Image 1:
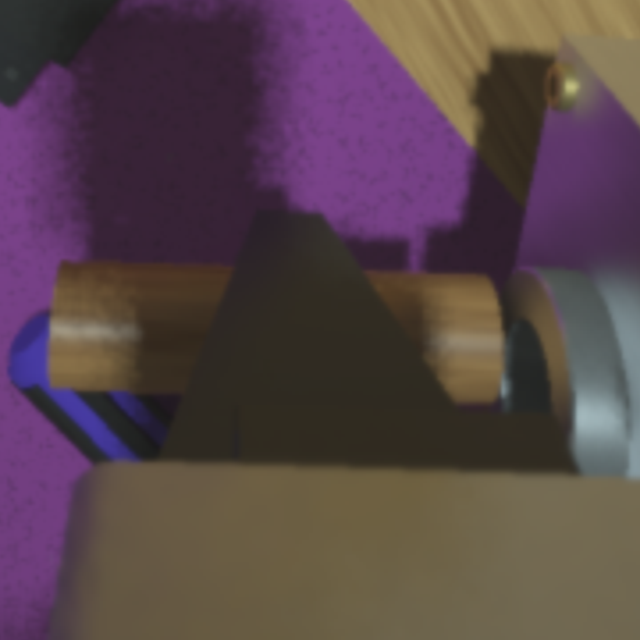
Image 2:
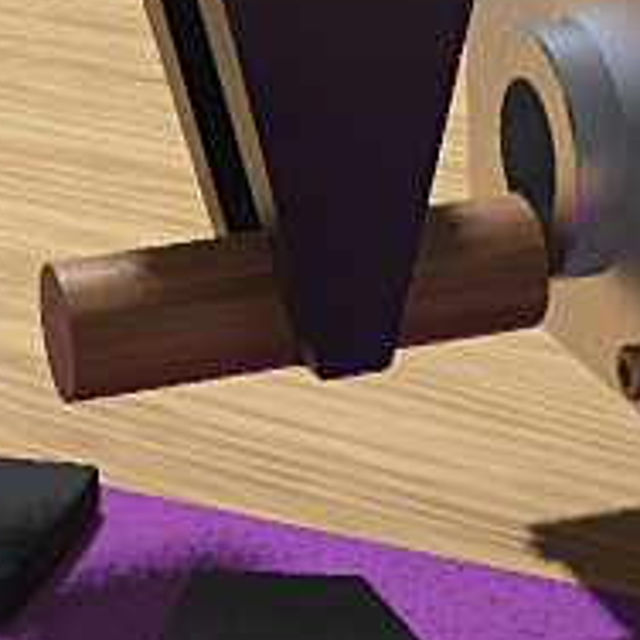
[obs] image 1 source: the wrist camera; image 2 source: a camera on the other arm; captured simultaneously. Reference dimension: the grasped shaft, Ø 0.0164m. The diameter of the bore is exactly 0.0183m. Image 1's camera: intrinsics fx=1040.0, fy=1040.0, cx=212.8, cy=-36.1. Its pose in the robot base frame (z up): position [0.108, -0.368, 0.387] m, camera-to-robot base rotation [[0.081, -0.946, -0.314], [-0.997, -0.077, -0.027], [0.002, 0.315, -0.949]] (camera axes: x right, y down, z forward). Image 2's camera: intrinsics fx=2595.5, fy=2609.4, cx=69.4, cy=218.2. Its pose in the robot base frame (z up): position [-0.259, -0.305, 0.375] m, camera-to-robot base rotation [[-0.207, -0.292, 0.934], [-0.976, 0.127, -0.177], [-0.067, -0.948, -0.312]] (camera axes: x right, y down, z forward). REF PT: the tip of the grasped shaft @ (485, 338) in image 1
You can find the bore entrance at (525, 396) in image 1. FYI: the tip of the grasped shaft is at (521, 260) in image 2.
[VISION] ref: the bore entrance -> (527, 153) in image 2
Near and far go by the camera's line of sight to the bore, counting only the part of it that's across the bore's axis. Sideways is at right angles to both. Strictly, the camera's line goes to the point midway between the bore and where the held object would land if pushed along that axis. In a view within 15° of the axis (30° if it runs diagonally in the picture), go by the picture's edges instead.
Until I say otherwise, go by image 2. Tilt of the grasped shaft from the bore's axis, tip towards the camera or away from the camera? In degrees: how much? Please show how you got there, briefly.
If it were straight, the grasped shaft would be seen about 70° from end-on
It's seen about 68° from end-on
Its rear end leans 70 - 68 = 2° towards the camera, so its tip points away from the camera
So: 2° away
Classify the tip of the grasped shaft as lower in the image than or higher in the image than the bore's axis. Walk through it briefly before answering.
Tip at (521, 260), bore at (527, 153)
Gap along the axis ≈ 1.5 mm
Pushed straight in, it lands at (533, 258)
Its miss has a component of 105.1 px down in the image
Scale that way ≈ 8.42 px/mm
Offset = 105.1 / 8.42 = 12.5 mm
So: Lower
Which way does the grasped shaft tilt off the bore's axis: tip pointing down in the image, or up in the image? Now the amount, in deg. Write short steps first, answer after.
Tip at (521, 260)
50 mm back along its center line: (120, 323)
If it were straight, that would be at (115, 316)
The difference has a component of 6.6 px down in the image
At about 8.67 px/mm, that's 6.6 / 8.67 = 0.8 mm
Its rear end leans asin(0.8 / 50) = 1° that way, so its tip points up in the image
So: 1° up
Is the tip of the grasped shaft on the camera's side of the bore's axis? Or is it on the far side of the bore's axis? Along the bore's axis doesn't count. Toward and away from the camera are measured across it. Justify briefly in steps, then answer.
Image 2: tip at (521, 260), bore at (527, 153)
Image 1: tip at (485, 338), bore at (525, 396)
Let g be the gap along the axis, d the offset away from image 2's camera, and s the offset downward in image 2
s ≈ 12.5 mm
In image 2 it looks 2.3 mm out along the axis: 0.94 g + 0.35 d - 0.01 s = 2.3
In image 1 it looks -7.0 mm across the axis (down is positive): -0.94 d - 0.35 s = -7.0
Solving: g = 1.5 mm, d = 2.8 mm
So: Far side
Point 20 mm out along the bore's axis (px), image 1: (363, 386)
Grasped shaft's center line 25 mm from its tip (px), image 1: (300, 331)
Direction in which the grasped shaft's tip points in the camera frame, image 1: [1.00, 0.04, 0.01]
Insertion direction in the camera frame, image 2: [0.98, -0.13, 0.18]
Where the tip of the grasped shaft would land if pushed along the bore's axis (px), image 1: (496, 338)
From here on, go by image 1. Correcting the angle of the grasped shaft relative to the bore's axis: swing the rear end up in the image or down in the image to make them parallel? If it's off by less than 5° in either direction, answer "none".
none
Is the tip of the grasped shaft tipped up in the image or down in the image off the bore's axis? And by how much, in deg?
2° up
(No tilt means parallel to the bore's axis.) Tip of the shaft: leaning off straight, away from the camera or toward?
Toward
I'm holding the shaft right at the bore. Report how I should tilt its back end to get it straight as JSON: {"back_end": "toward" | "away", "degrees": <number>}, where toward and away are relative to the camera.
{"back_end": "toward", "degrees": 2}
